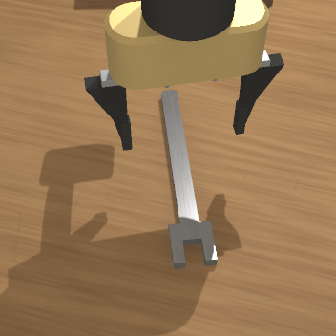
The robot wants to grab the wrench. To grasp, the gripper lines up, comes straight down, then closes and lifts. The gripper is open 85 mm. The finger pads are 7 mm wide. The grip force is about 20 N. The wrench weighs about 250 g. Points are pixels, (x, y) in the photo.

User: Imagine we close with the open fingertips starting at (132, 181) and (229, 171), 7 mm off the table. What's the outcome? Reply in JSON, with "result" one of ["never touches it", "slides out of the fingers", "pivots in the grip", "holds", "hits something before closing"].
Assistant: {"result": "holds"}
